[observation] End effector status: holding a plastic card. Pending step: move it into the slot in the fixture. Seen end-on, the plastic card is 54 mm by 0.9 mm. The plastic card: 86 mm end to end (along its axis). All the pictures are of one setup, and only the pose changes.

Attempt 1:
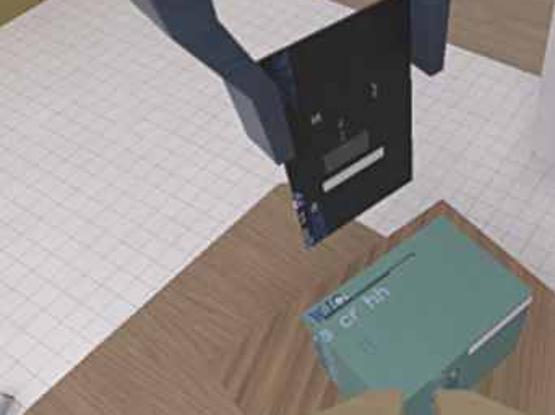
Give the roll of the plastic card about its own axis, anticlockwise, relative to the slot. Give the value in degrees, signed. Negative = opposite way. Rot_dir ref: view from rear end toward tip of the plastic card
0
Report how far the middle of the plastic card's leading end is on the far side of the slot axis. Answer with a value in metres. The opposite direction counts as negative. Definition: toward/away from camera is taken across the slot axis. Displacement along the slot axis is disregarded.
0.0000
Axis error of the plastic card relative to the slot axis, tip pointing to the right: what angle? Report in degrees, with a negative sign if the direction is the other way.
0
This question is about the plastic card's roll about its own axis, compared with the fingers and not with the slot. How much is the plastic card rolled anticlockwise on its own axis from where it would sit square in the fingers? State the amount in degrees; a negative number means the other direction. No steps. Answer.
0
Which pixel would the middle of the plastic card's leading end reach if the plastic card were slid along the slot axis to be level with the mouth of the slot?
x=371, y=284

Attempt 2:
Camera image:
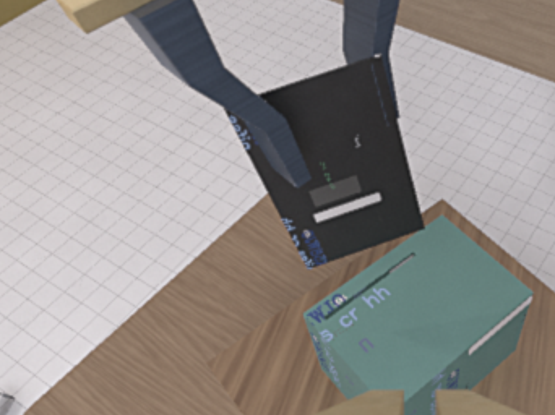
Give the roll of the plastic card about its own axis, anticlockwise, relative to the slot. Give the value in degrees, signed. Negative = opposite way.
-24
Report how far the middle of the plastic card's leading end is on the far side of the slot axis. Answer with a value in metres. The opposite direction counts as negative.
-0.0006
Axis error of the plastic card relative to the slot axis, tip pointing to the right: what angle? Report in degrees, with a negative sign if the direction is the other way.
9
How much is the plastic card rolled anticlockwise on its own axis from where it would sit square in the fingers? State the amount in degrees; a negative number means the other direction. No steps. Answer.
-24
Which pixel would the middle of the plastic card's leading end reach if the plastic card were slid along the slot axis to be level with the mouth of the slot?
x=371, y=285

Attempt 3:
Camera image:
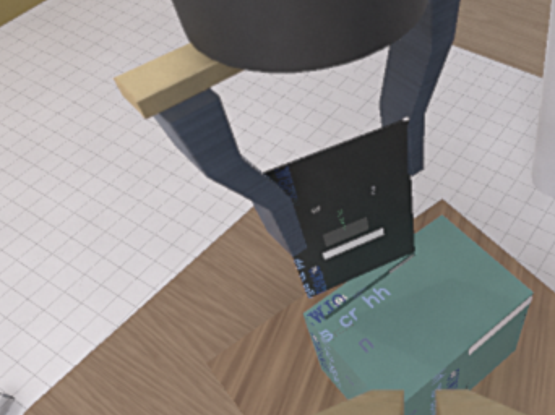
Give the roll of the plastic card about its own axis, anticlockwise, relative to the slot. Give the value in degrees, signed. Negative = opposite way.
-15
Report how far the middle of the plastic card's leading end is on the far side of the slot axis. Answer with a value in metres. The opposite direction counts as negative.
-0.0011
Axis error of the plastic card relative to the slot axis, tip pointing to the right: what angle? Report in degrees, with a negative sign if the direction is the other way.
1
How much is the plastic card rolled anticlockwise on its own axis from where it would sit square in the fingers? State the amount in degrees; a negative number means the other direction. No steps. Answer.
-15
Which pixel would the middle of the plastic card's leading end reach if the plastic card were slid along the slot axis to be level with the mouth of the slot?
x=364, y=287

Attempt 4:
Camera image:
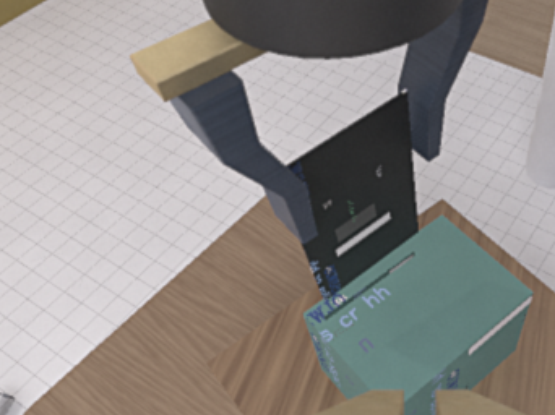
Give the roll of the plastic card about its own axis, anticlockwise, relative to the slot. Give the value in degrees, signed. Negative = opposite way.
-1
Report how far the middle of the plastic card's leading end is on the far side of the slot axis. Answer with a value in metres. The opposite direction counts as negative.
-0.0030
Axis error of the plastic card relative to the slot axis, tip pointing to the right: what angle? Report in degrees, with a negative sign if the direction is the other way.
3
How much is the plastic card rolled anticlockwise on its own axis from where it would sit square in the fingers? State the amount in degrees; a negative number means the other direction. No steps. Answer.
-1
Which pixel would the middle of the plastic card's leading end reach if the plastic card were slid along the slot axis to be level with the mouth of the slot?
x=375, y=289

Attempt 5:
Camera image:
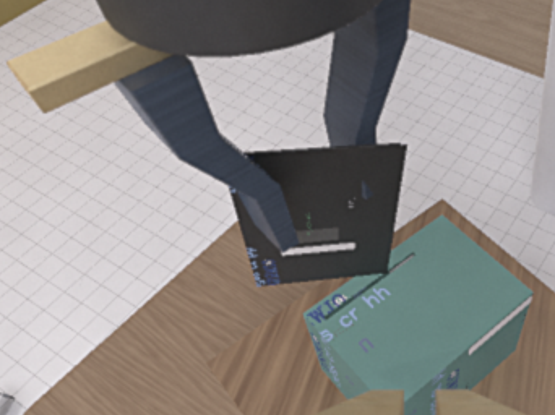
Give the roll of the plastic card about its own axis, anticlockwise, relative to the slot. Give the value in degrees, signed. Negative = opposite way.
-31
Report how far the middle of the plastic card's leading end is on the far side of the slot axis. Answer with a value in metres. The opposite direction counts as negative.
-0.0130
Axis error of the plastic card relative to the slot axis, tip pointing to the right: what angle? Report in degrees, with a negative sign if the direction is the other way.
-5
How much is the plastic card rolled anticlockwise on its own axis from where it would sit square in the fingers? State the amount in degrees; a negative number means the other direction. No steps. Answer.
-32
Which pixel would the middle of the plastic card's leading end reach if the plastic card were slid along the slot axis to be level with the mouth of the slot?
x=332, y=316

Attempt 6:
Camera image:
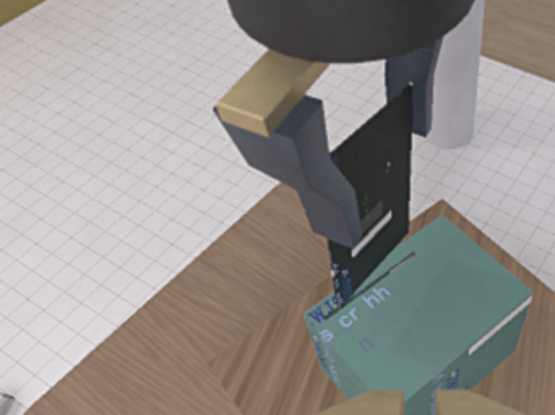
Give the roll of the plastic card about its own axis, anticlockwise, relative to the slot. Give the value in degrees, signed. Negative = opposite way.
14
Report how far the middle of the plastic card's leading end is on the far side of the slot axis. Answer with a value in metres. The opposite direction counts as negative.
-0.0015
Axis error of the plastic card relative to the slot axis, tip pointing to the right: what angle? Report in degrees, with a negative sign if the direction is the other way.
-2
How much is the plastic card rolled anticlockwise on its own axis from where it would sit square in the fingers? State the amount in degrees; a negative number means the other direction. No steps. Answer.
-9
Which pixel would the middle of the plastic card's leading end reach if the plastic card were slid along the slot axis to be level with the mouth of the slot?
x=376, y=286

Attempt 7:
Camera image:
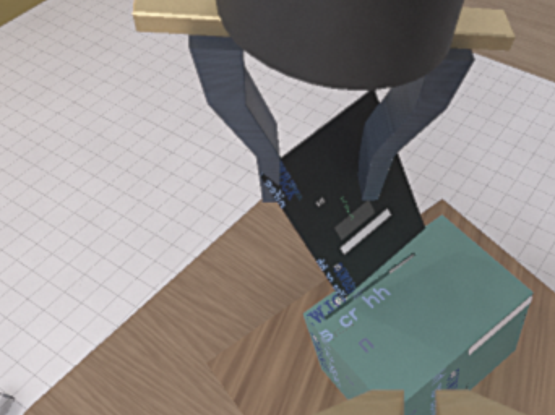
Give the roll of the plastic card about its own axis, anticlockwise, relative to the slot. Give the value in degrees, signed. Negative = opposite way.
0
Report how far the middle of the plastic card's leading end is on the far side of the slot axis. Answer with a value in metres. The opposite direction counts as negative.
0.0063
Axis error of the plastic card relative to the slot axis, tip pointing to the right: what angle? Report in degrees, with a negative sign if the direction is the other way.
13
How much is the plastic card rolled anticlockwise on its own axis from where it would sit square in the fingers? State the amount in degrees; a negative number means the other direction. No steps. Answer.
28
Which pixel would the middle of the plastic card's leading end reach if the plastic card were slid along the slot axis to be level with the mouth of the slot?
x=385, y=271

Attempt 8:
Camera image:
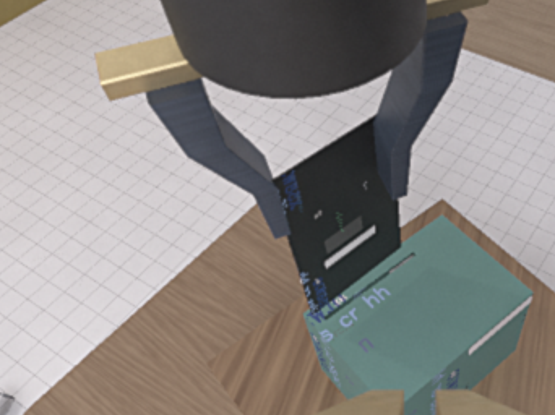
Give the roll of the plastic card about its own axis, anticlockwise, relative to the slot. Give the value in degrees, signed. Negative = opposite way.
2
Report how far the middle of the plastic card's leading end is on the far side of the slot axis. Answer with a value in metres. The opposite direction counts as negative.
-0.0026
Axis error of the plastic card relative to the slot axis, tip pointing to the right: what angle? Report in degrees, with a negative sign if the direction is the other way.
0
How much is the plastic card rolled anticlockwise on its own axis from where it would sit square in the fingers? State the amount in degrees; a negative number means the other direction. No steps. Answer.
21
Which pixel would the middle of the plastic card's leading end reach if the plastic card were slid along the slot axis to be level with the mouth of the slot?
x=360, y=290
